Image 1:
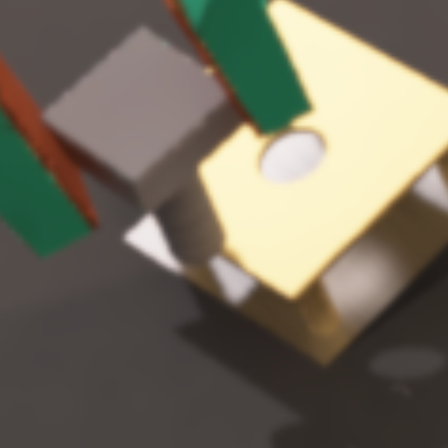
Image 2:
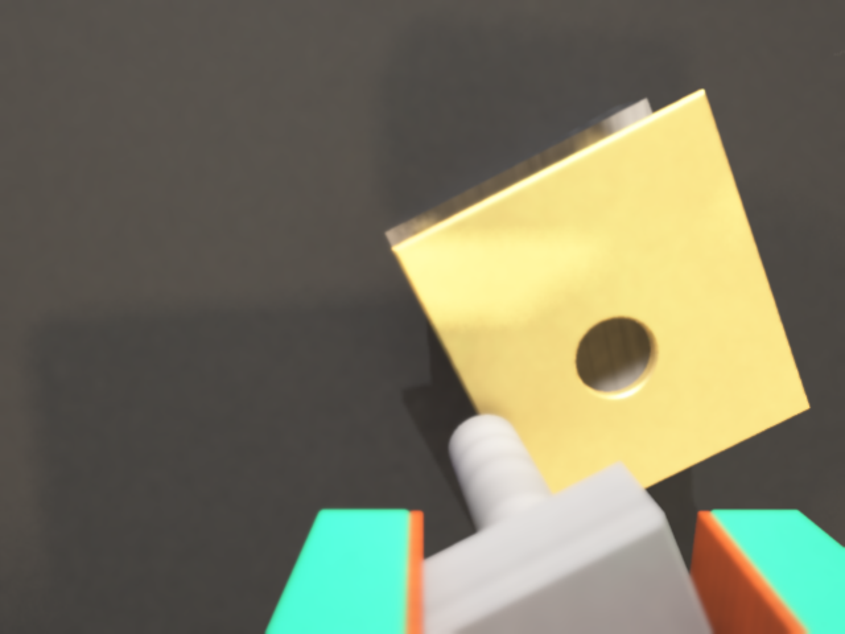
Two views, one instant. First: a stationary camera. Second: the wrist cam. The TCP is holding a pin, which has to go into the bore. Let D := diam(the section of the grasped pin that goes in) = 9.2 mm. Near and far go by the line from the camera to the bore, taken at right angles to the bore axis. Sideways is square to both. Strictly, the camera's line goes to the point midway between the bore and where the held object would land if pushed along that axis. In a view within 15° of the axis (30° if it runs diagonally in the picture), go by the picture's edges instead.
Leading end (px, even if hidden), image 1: [198, 243]
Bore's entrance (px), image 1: [292, 154]
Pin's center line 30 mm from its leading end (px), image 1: [143, 117]
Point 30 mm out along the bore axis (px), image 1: [224, 20]
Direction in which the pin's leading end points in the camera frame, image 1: [0.10, 0.58, 0.81]
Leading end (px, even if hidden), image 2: [482, 444]
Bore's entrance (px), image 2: [616, 358]
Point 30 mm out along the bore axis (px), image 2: [759, 473]
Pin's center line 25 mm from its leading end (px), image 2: [550, 588]
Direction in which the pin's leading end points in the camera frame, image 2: [-0.16, -0.33, 0.93]
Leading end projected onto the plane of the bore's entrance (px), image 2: [480, 437]
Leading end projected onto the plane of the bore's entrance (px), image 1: [202, 251]
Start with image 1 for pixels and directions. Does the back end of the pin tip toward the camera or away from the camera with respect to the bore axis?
Toward
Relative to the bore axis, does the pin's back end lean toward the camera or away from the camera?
Toward
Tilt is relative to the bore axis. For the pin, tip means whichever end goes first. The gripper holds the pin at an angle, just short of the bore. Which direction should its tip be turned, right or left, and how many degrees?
Right, 3.6 degrees
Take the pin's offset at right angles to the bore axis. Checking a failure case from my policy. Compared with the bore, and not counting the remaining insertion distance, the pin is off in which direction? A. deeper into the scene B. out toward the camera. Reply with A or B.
B
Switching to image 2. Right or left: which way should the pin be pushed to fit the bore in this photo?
It should be pushed to the right.
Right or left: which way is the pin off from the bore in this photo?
It's off to the left.
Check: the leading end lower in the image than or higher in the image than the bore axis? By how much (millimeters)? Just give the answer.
Lower, 10.7 mm
